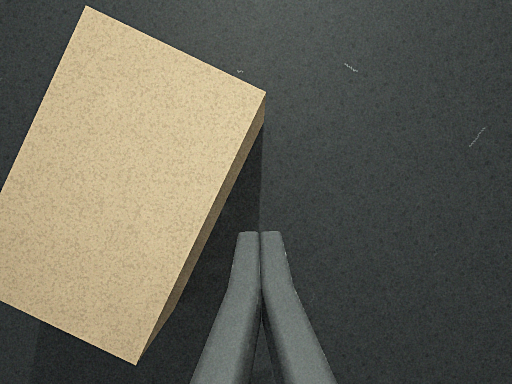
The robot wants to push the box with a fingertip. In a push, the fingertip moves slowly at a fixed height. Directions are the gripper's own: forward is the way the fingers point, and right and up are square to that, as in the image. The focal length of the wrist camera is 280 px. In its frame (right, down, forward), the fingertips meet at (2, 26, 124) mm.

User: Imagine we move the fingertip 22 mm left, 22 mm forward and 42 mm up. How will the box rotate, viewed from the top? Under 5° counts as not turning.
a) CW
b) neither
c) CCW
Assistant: c

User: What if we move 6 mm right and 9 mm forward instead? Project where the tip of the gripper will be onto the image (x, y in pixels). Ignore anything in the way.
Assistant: (272, 236)
